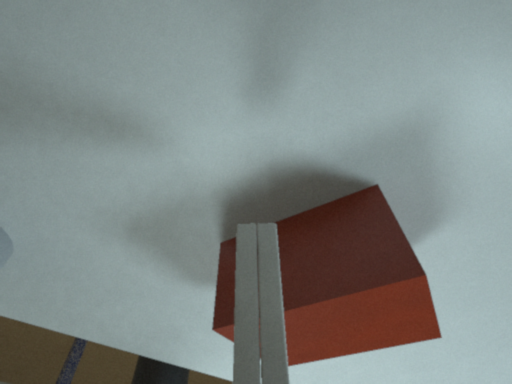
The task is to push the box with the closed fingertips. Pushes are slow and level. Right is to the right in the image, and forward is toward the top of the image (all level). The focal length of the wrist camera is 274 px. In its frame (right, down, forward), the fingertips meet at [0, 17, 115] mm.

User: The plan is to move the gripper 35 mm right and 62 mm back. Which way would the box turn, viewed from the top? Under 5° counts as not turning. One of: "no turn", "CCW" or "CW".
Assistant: no turn
